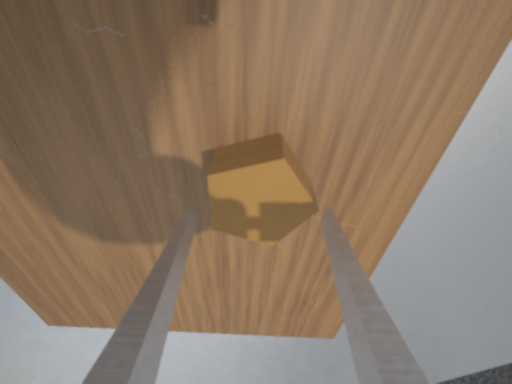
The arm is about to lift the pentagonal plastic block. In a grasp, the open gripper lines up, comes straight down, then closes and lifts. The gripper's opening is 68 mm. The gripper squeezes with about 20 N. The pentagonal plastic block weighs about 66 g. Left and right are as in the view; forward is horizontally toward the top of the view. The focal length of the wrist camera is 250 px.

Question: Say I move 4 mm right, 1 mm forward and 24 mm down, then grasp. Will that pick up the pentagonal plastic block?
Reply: Yes

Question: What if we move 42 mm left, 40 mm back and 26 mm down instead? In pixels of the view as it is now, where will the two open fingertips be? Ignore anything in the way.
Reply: (152, 231) and (246, 231)

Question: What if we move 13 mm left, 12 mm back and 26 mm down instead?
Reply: (185, 202) and (291, 202)
